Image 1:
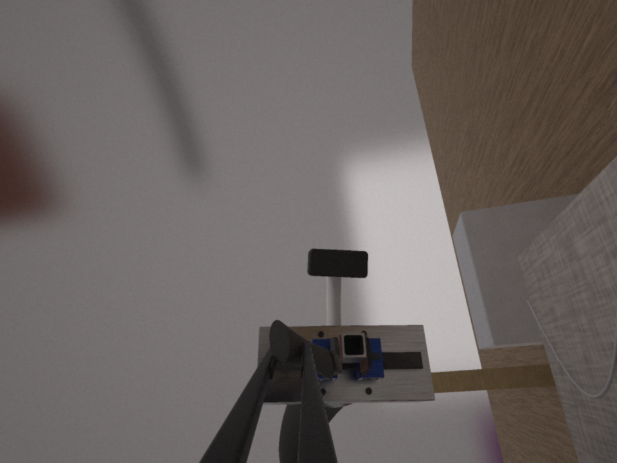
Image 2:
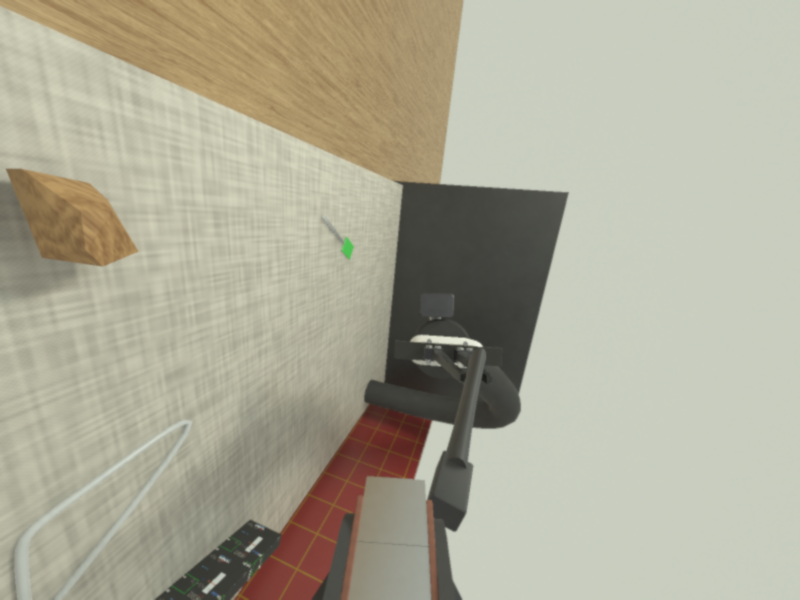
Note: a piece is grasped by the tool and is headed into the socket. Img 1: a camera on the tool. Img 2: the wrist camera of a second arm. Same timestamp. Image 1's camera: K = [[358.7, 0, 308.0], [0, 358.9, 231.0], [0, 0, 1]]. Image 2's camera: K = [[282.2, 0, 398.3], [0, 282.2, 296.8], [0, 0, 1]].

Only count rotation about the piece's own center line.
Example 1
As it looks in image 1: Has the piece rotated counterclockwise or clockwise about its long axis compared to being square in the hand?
counterclockwise
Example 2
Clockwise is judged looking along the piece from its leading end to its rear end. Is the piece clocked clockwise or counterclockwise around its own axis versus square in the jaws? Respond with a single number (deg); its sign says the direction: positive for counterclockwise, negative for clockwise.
-11
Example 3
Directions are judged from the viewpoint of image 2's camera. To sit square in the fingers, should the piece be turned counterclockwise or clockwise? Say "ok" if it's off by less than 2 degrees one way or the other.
counterclockwise
